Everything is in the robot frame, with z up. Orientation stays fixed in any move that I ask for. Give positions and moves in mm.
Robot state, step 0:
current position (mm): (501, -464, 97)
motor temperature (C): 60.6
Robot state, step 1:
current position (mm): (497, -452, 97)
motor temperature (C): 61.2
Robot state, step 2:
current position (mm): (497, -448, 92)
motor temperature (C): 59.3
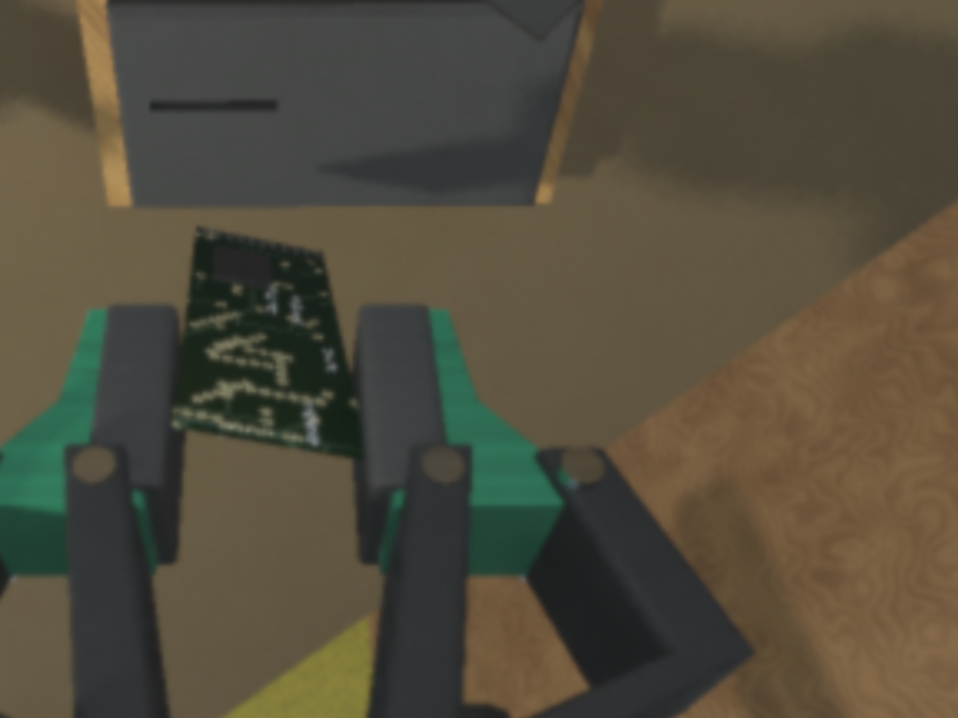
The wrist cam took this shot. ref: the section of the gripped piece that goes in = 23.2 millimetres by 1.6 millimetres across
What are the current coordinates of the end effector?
(497, -448, 92)

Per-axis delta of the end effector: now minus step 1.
(0, 4, -5)

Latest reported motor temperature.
59.3 C

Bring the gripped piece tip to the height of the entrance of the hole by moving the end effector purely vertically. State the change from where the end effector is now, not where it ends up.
(0, 0, -24)
